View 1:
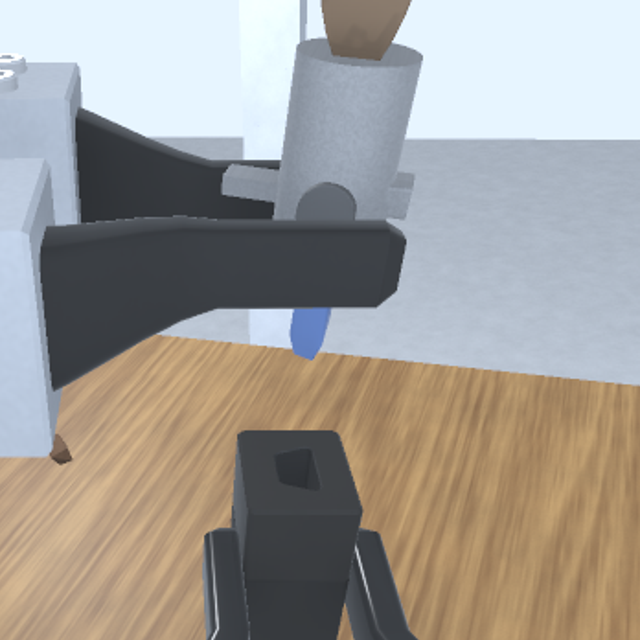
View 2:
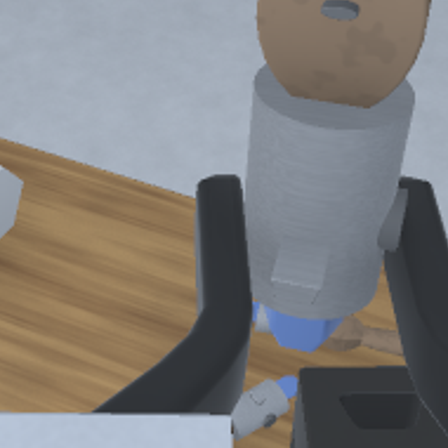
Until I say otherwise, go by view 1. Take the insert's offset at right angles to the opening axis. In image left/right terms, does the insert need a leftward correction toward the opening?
No
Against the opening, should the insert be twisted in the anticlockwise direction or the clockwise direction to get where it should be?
anticlockwise
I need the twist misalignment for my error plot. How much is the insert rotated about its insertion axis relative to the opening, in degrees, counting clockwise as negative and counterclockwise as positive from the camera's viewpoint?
-16°
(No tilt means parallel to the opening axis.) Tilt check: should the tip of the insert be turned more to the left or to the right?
right
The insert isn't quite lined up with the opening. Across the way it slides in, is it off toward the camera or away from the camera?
away
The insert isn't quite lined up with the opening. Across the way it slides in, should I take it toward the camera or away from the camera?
toward
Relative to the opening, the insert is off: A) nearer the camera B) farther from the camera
B
